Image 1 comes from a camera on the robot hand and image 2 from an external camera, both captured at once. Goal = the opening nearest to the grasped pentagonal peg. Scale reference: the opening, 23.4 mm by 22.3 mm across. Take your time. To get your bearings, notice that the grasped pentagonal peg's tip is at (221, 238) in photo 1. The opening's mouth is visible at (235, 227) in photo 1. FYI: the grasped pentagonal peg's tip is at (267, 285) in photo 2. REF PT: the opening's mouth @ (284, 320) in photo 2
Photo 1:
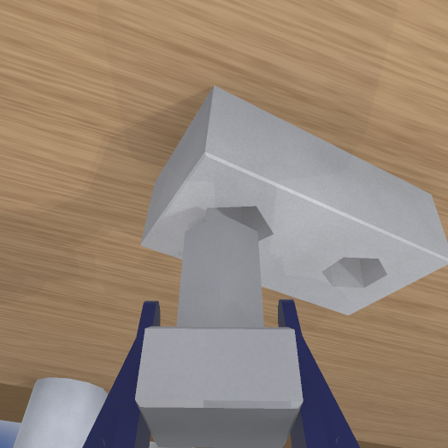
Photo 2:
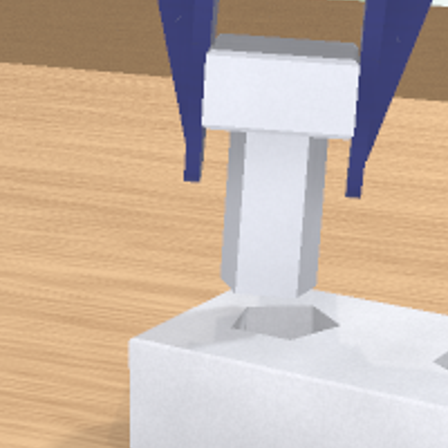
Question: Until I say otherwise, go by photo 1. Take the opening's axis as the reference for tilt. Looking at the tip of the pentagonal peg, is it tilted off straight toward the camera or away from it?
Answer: Away

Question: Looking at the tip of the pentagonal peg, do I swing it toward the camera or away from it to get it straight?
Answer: Toward
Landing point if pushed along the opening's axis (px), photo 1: (222, 220)
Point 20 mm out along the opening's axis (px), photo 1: (231, 284)
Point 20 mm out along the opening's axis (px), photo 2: (285, 231)

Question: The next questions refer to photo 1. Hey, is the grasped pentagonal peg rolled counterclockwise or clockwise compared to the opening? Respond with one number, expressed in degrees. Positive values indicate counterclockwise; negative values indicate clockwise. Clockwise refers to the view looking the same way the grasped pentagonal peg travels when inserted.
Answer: 29

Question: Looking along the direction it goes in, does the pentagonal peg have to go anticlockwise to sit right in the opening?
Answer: No

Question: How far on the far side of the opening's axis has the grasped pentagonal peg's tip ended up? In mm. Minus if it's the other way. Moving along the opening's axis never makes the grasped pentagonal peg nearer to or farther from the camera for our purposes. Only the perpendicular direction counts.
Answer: -3.1

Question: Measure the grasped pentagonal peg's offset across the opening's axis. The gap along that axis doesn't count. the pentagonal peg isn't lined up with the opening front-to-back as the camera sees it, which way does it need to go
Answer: back, away from the camera
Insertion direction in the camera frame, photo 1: [0.07, -0.78, 0.62]
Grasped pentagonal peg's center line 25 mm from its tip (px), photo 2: (276, 171)

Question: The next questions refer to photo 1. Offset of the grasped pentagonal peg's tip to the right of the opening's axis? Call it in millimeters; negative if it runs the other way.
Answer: -3.9

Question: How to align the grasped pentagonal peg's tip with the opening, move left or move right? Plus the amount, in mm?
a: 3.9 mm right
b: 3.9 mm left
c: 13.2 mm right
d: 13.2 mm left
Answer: a
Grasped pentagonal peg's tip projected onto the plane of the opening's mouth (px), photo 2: (267, 315)
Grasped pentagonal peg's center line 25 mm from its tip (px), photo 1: (220, 315)

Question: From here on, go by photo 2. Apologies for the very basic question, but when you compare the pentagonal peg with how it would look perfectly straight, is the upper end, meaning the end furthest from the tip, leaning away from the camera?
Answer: Yes

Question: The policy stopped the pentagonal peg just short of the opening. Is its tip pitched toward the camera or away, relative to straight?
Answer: Its tip is pitched toward the camera.
